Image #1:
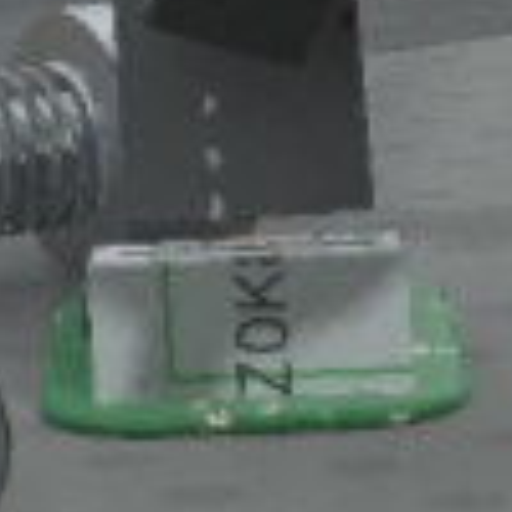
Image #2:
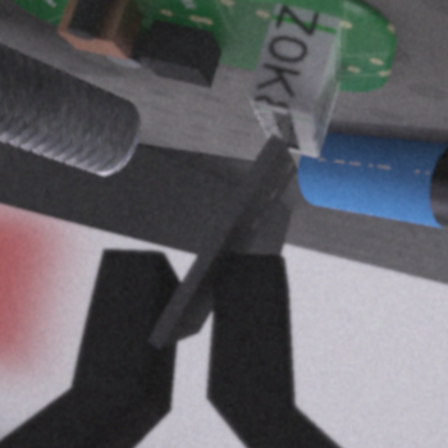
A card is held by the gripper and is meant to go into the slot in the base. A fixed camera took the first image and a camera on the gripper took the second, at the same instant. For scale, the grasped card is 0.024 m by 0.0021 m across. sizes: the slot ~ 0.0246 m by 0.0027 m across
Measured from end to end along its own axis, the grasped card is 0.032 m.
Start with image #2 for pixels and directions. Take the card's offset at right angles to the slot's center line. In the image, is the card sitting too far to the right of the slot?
Yes

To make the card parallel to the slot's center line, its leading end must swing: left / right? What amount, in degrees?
16° left

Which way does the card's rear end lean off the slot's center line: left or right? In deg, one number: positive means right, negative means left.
-16

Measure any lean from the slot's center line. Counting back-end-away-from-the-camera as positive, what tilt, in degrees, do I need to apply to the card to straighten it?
-3 degrees

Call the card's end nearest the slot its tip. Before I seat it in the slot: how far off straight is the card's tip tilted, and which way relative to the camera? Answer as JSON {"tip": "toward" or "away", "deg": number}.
{"tip": "toward", "deg": 3}
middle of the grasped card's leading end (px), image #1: (251, 218)
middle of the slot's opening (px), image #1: (246, 247)
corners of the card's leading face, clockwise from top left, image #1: (127, 225), (375, 208), (374, 210), (128, 228)
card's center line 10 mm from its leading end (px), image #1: (242, 116)
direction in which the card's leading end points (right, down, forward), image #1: [0.06, 0.97, -0.22]
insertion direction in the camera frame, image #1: [0.06, 1.00, 0.07]
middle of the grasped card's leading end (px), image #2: (287, 152)
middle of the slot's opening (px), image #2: (287, 133)
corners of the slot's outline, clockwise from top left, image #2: (271, 110), (290, 115), (300, 151), (285, 147)
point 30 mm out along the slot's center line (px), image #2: (234, 328)
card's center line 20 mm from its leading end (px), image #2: (216, 268)
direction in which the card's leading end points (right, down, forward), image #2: [0.52, -0.85, 0.04]
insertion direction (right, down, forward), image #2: [0.25, -0.97, 0.06]
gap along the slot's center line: 3 mm
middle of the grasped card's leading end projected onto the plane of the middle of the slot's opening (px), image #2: (292, 133)
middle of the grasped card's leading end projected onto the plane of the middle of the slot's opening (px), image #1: (252, 249)

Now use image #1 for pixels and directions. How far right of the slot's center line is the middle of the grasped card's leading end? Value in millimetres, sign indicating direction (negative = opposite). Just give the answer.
+1

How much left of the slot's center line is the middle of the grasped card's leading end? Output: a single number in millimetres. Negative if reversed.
-1

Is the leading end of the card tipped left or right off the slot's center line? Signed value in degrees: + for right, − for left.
+1
